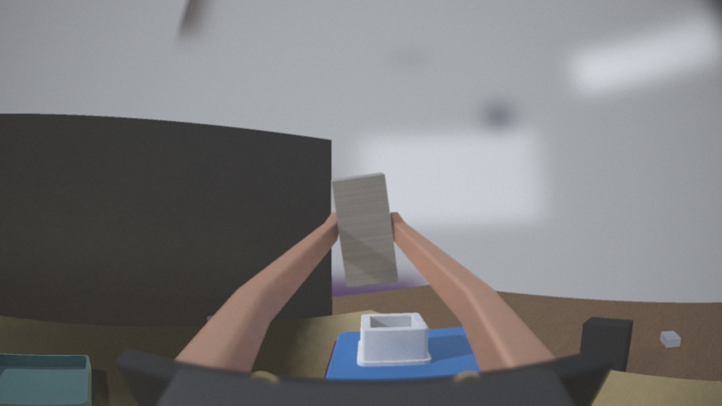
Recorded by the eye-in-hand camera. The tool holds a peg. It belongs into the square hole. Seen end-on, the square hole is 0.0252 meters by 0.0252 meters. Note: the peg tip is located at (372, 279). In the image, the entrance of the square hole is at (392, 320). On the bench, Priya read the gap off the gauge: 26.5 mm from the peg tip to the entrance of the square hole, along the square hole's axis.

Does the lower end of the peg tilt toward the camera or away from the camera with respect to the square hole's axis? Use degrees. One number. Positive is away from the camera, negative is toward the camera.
8.3
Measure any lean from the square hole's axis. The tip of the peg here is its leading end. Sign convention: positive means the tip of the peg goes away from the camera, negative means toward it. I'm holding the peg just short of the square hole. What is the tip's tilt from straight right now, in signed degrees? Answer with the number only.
8.3
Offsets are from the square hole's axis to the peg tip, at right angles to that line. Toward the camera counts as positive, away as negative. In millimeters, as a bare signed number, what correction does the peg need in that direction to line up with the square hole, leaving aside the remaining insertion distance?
-14
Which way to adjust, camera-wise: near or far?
Far.
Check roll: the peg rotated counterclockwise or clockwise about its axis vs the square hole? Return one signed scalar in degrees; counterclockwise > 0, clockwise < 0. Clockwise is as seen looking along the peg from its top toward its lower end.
0.3
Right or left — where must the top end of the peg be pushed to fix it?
It must be pushed to the right.
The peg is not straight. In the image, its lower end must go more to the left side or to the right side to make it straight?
left
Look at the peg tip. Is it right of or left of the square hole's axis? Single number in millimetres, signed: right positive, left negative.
-11
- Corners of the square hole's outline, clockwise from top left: (370, 315), (411, 314), (417, 326), (370, 327)
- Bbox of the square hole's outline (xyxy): [370, 314, 417, 327]
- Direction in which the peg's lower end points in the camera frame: [0.13, 0.99, 0.03]
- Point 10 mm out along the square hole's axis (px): (392, 304)
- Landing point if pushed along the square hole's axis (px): (372, 328)
